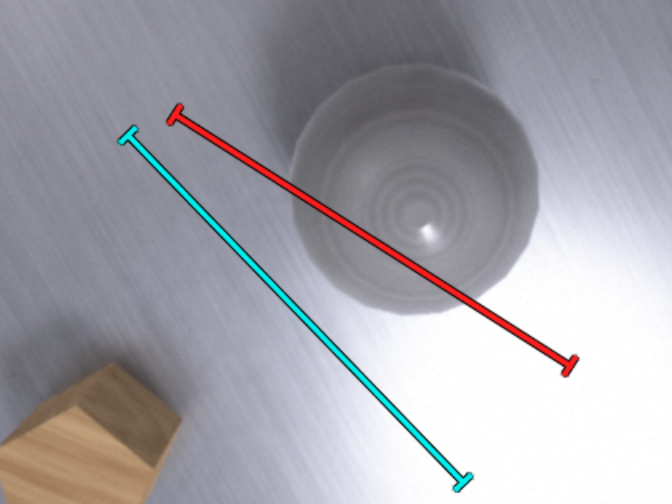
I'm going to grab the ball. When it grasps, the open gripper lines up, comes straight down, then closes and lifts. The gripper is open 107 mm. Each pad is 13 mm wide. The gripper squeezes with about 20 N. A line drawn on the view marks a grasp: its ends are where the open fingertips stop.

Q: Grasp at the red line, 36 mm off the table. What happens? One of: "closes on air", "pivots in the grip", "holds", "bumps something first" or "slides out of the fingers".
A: holds
